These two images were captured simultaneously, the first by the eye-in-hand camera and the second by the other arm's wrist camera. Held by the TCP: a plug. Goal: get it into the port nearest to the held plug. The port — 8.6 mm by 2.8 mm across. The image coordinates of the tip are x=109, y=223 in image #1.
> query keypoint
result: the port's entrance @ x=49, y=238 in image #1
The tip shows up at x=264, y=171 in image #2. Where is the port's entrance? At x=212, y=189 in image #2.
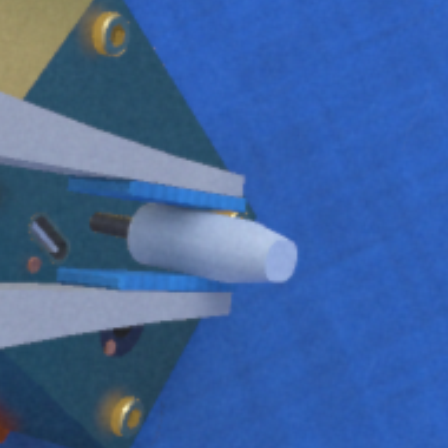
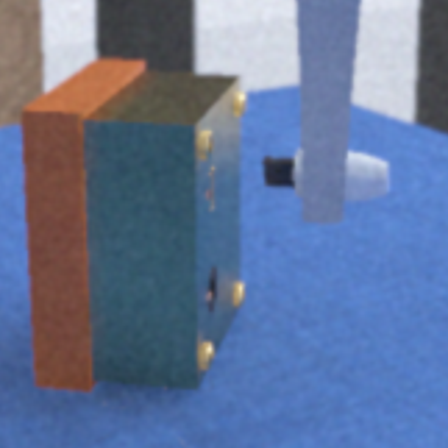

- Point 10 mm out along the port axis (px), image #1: x=110, y=252
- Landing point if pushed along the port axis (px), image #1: x=44, y=209
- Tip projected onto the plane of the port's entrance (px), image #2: x=214, y=168
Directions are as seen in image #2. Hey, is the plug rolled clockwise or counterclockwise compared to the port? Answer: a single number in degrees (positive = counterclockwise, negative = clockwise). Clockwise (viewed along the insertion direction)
31
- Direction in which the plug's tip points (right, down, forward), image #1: [-0.93, -0.17, 0.34]
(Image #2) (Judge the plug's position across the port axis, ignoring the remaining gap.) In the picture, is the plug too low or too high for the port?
It's too high in the picture.
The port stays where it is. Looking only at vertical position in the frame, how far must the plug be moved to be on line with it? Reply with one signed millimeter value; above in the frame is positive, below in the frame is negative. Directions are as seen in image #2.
-4 mm
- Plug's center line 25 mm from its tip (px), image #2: x=383, y=178
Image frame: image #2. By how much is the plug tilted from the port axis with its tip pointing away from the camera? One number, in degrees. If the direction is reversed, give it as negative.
0
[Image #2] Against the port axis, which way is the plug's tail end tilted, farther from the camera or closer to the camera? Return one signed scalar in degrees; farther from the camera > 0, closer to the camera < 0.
0
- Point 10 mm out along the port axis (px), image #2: x=259, y=192
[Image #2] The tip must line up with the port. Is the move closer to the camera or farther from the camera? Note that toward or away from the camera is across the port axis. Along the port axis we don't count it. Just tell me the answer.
Closer
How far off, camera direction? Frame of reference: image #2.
1 mm too far from the camera.
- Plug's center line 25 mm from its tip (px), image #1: x=275, y=259
